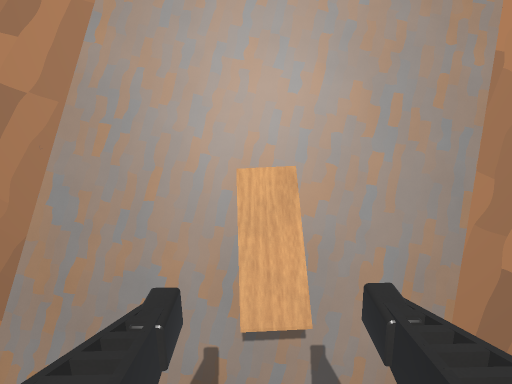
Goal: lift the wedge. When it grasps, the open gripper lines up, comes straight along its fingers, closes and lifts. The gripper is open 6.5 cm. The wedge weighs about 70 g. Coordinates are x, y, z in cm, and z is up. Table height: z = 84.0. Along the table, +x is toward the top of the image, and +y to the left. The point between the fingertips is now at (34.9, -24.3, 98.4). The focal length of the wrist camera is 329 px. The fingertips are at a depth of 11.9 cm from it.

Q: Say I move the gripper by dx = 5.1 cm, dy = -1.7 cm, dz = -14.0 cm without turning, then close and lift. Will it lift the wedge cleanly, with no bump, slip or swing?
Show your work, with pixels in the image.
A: Open fingertips: (245, 198) and (326, 196)
Their height above the table: 0.5 cm
Way in: a finger hits the wedge at (242, 211).
Answer: No.

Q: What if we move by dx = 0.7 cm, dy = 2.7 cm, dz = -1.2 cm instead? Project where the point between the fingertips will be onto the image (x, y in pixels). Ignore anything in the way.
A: (203, 278)

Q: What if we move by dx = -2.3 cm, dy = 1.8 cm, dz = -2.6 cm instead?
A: (228, 345)

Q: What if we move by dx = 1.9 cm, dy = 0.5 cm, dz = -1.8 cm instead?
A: (258, 246)

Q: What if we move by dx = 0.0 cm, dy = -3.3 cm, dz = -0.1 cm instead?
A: (362, 303)

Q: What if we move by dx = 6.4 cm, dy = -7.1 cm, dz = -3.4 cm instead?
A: (415, 151)

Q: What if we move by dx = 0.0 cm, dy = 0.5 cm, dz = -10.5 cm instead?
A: (258, 267)
